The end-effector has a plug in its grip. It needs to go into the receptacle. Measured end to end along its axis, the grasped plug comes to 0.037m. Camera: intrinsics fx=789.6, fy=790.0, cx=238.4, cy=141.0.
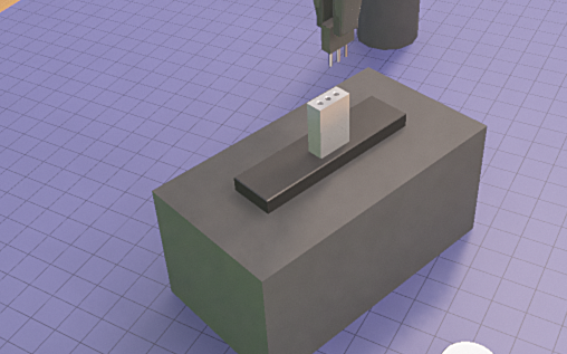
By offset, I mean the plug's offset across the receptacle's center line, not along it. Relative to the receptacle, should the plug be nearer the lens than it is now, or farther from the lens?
Nearer
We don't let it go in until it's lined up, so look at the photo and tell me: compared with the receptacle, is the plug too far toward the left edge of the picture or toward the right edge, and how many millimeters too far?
Toward the right edge, 7.5 mm
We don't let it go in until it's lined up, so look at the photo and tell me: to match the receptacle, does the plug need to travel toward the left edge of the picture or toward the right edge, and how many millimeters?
Toward the left edge, 7.5 mm
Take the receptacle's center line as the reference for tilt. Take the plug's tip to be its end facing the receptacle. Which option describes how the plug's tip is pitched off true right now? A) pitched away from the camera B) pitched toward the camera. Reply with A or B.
A
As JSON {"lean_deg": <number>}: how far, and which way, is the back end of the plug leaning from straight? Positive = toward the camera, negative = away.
{"lean_deg": 5}
